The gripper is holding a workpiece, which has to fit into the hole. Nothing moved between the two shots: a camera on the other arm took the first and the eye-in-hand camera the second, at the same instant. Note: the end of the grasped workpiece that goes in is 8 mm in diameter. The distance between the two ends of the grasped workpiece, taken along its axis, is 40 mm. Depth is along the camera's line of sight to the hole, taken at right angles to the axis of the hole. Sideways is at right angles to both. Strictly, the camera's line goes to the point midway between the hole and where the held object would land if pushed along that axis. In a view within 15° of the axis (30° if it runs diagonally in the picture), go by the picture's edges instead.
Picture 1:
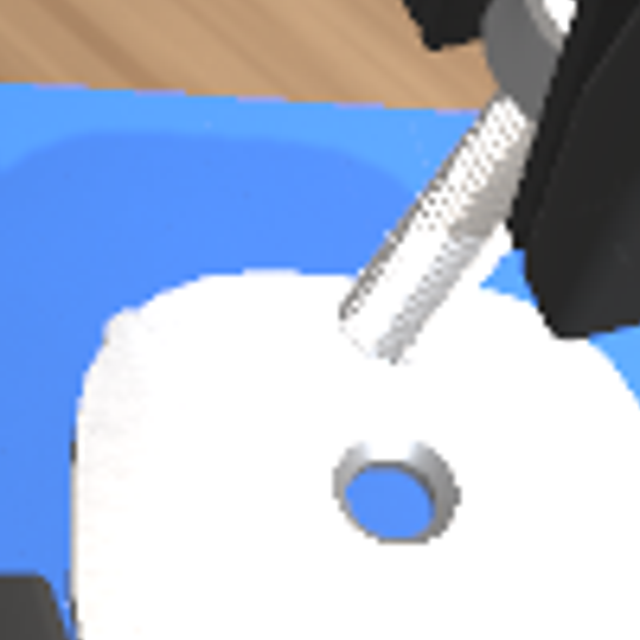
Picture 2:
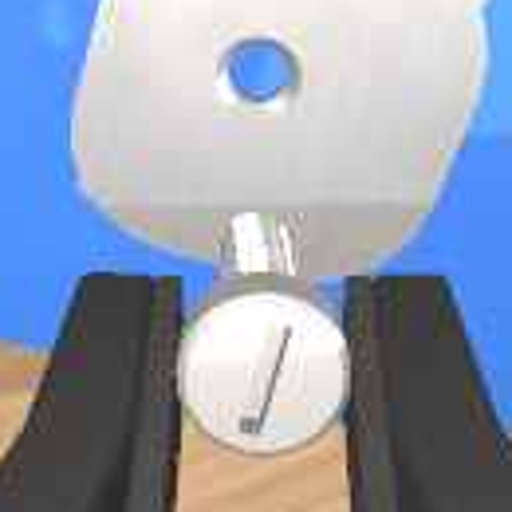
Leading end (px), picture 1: [383, 324]
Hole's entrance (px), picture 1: [396, 489]
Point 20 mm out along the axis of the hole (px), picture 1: [450, 379]
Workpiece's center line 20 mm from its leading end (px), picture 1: [498, 177]
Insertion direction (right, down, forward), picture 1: [-0.01, 0.46, 0.89]
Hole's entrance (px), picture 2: [258, 78]
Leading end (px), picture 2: [254, 242]
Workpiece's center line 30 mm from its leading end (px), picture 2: [261, 337]
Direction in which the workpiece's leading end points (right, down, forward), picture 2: [-0.05, -0.30, 0.95]
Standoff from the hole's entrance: 30.7 mm
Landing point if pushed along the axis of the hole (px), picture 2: [253, 135]
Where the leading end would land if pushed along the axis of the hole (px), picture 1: [308, 501]
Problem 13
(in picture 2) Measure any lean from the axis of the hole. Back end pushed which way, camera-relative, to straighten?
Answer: Away from the camera.
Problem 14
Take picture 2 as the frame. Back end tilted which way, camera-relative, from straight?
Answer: Toward the camera.
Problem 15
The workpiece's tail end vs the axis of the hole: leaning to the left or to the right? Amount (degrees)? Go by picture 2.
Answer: Right, 1.3°
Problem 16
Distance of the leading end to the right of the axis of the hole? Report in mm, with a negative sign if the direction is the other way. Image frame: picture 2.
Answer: -0.6
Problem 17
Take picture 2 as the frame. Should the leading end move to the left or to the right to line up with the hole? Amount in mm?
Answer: Right, 0.6 mm
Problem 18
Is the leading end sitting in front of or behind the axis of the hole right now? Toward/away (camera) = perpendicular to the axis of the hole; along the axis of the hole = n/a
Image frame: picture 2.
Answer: Behind
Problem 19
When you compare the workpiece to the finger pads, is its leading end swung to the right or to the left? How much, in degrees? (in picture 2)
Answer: Left, 1.7°
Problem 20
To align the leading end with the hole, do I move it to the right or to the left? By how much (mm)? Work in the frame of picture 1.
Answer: Right, 6.7 mm
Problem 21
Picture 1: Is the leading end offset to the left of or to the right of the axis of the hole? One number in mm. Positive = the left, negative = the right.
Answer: 6.7
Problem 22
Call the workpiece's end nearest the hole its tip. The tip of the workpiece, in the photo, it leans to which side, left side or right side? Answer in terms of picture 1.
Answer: left
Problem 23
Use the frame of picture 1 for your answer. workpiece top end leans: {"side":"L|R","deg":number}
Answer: {"side":"R","deg":9.5}
